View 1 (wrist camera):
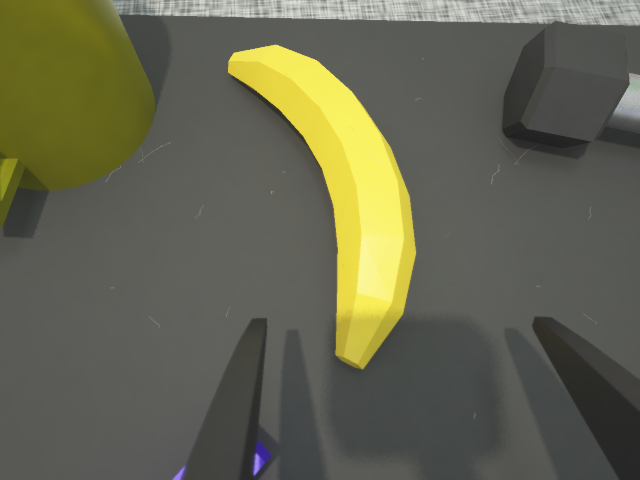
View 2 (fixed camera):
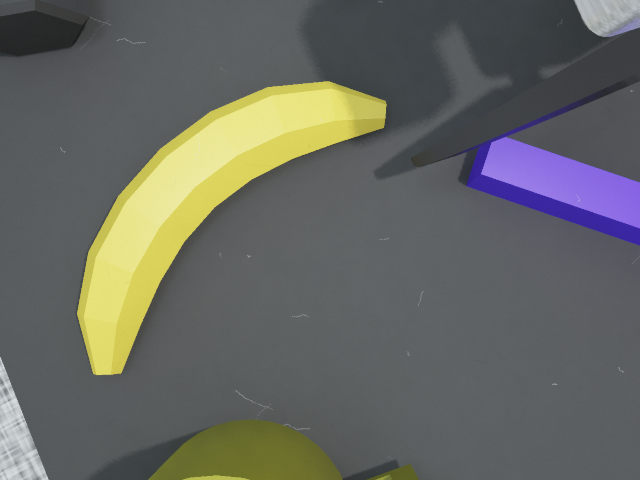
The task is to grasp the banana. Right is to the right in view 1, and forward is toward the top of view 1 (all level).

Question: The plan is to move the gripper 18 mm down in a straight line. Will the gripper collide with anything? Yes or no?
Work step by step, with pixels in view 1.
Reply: Path of the gripper's tip: [401, 321] to [390, 333]
Height above the table: 51 mm to 34 mm
Nothing is in the way.
Answer: No
